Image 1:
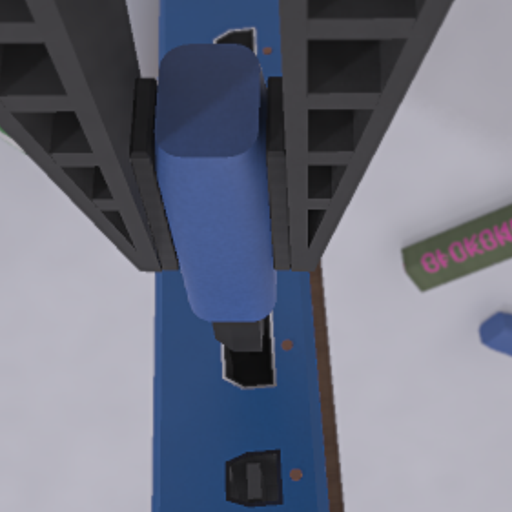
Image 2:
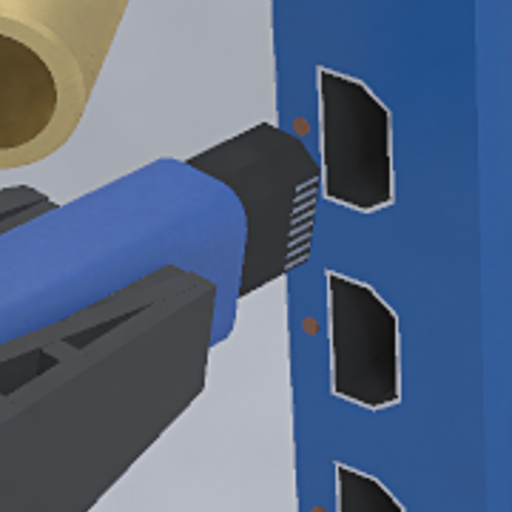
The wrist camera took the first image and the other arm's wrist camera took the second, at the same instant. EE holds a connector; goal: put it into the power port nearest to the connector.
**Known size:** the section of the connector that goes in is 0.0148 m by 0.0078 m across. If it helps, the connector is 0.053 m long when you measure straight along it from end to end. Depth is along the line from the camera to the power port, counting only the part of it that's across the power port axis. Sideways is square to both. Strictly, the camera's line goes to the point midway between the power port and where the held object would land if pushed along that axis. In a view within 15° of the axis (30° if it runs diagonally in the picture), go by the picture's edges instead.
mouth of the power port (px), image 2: (356, 144)
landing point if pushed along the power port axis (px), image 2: (356, 145)
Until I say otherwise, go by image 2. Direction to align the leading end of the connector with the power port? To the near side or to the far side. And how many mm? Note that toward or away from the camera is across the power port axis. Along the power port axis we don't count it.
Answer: near side, 0.1 mm
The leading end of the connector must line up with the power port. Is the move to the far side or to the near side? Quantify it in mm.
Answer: near side, 0.1 mm
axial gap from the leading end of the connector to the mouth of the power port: 11.4 mm
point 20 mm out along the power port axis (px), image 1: (233, 280)
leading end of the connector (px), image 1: (240, 311)
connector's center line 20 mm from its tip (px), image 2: (146, 273)
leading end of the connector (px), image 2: (287, 199)
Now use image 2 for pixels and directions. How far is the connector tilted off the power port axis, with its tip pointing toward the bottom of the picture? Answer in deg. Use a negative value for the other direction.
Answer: 8
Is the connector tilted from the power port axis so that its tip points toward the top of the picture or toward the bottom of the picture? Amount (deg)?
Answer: down, 8 degrees
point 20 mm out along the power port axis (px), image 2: (231, 242)
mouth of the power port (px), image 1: (247, 349)
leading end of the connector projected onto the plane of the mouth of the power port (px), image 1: (247, 349)
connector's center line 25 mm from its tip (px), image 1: (227, 231)
